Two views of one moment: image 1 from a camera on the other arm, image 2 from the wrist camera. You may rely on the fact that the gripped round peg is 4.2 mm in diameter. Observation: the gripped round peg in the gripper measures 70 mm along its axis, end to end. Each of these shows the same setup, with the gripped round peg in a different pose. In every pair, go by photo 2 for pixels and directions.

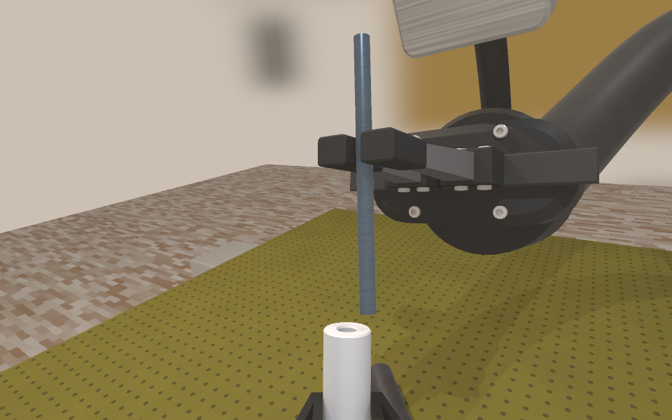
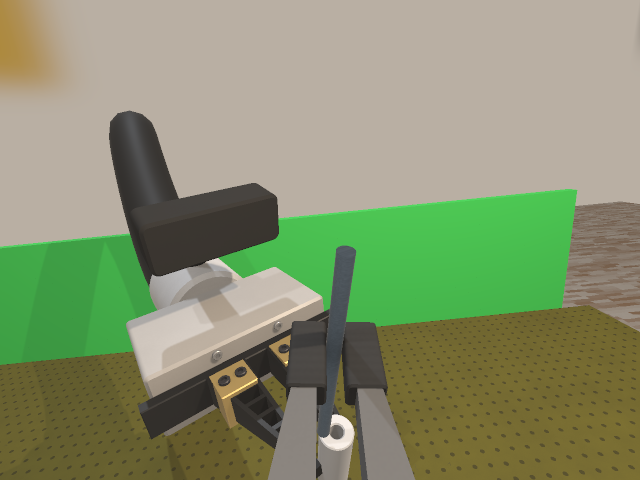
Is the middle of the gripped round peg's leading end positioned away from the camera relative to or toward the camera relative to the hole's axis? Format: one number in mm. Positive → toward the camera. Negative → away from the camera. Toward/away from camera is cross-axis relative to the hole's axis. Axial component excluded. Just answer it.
2.8
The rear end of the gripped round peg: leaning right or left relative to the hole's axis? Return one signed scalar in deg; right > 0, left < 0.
2
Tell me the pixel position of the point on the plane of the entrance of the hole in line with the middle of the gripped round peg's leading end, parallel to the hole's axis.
(322, 438)

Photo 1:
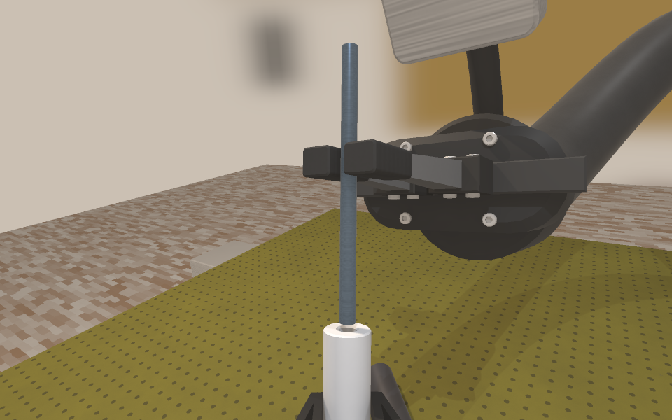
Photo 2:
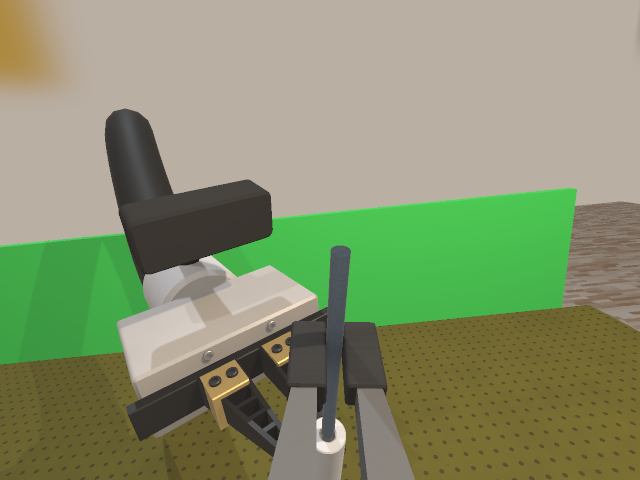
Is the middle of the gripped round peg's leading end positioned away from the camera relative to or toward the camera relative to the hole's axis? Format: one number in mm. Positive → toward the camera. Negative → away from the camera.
0.0
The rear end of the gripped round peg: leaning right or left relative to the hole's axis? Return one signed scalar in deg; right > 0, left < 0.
0
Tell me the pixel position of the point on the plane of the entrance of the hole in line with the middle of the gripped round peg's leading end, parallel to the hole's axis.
(327, 433)
